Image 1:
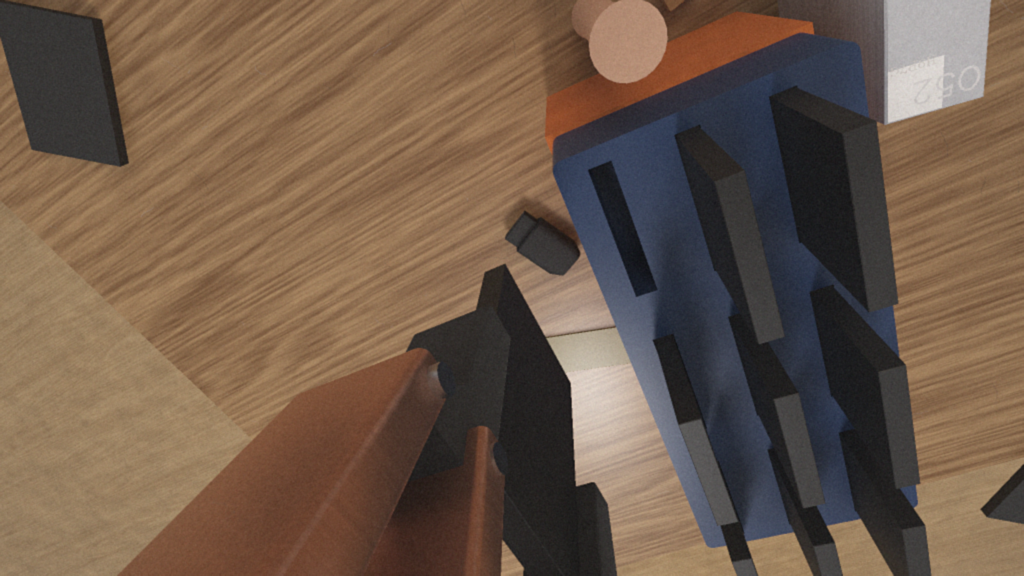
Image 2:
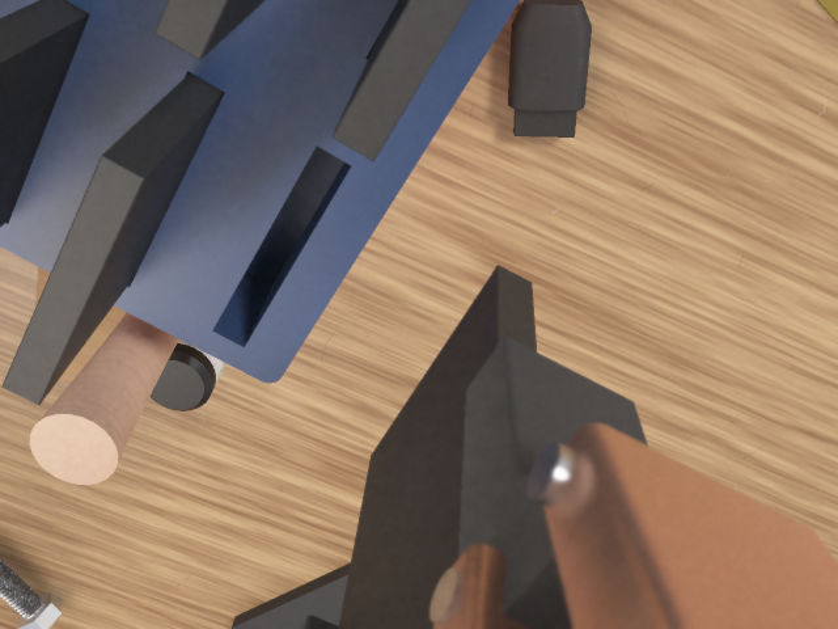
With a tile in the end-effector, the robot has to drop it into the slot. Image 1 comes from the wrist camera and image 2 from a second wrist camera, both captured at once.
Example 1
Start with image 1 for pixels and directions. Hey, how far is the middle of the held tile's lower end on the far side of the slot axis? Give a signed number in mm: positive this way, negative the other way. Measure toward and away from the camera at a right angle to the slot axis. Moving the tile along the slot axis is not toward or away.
17

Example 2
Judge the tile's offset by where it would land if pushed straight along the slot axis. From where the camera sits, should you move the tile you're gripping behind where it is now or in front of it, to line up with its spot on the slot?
In front

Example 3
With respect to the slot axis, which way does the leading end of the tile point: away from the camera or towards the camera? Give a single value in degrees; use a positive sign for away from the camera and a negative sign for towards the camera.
0

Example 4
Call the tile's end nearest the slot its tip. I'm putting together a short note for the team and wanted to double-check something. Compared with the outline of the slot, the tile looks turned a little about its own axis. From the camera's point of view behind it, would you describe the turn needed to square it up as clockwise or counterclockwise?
Clockwise

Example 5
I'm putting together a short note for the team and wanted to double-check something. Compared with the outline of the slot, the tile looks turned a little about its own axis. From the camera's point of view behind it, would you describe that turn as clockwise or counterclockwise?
Counterclockwise

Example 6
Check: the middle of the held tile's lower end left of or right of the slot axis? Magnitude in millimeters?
30 mm left

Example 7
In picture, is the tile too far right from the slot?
No
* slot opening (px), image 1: [624, 233]
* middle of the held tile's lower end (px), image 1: [530, 330]
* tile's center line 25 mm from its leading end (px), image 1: [526, 386]
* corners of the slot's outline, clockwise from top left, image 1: [587, 169], [611, 160], [657, 290], [636, 297]
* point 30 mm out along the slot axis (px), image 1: [638, 280]
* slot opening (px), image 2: [278, 253]
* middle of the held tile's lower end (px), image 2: [446, 373]
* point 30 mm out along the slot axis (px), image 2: [239, 336]
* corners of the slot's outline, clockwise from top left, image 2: [316, 145], [351, 166], [244, 347], [212, 331]
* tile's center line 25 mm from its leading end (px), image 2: [438, 469]
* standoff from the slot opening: 23 mm
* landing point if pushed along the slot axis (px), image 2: [452, 306]
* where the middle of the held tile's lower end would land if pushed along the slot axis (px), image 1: [532, 290]
